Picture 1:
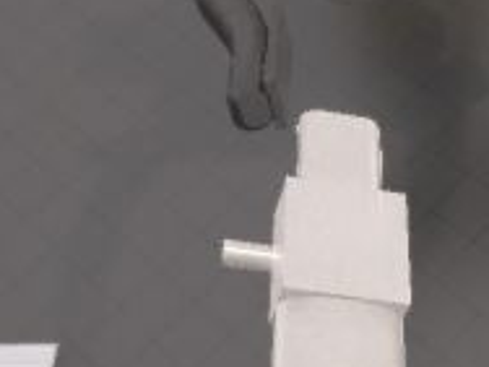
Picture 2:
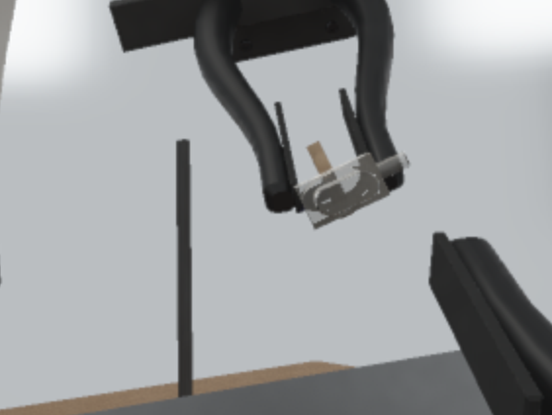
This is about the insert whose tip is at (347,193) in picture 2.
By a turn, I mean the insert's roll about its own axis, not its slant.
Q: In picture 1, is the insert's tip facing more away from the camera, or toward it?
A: Away
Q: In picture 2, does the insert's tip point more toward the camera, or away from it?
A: Toward
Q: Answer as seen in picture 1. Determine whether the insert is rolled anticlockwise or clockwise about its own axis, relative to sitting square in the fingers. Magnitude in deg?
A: 14° clockwise
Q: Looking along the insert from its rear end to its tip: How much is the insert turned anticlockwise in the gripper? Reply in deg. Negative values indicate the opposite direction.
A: -14
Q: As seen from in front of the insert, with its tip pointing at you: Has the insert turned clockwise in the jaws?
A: No
